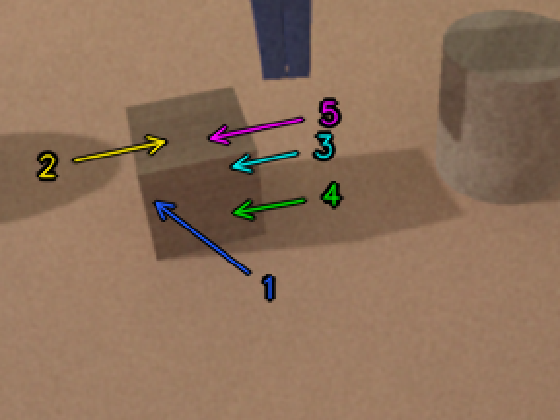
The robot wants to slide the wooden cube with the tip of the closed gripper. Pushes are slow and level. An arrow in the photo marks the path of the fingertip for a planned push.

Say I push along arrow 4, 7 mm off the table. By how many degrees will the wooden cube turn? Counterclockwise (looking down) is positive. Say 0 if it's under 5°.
-22
